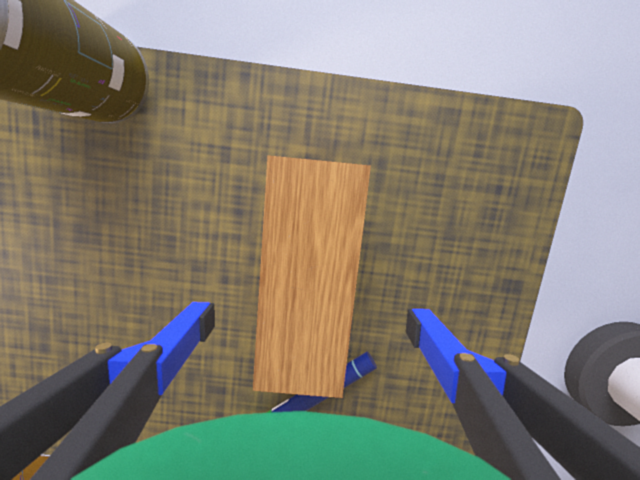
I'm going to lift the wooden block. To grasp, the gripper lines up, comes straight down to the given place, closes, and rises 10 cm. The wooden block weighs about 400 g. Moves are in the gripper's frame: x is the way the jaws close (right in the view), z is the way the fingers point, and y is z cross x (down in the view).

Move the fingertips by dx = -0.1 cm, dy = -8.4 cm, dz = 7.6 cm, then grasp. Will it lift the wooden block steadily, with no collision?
No

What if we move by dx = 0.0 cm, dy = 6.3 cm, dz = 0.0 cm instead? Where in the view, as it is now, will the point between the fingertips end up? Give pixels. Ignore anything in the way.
(307, 432)

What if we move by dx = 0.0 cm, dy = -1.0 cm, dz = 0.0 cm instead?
(311, 297)

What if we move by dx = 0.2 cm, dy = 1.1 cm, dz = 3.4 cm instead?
(314, 309)

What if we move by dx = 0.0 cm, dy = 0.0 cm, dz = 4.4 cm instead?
(312, 286)

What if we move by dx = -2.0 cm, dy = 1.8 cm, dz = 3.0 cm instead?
(276, 322)

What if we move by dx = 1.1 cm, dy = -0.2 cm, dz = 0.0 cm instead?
(333, 313)

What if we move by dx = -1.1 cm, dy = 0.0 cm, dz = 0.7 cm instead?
(289, 311)

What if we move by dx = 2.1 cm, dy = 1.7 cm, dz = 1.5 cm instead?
(350, 337)
